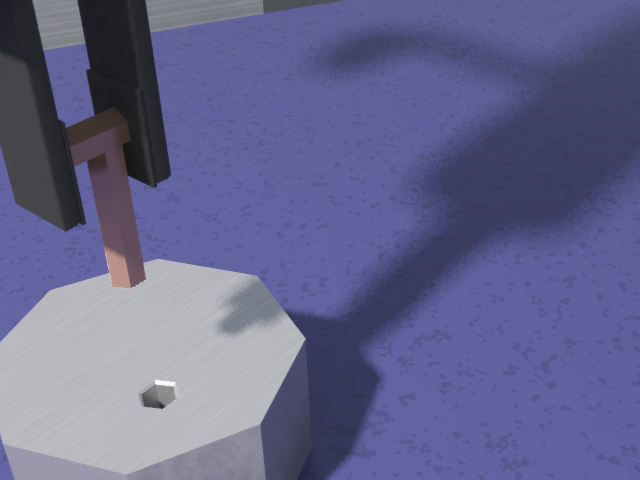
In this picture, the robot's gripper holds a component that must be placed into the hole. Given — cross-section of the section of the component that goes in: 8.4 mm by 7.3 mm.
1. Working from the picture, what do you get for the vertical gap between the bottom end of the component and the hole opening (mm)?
33
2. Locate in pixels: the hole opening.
(158, 394)
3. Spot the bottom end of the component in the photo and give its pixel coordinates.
(128, 279)
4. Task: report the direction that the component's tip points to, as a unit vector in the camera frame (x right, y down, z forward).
[0.04, 0.83, 0.55]
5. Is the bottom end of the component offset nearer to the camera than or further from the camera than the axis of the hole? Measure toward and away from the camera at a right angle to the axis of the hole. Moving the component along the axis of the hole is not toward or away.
Further
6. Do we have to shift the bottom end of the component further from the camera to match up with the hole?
No
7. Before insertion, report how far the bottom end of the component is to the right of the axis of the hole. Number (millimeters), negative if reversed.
-2
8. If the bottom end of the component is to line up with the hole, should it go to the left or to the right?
Right
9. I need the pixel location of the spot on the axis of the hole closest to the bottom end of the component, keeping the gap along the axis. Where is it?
(138, 282)
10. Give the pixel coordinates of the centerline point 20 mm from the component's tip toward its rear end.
(113, 201)
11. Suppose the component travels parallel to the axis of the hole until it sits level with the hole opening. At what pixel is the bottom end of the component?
(149, 390)
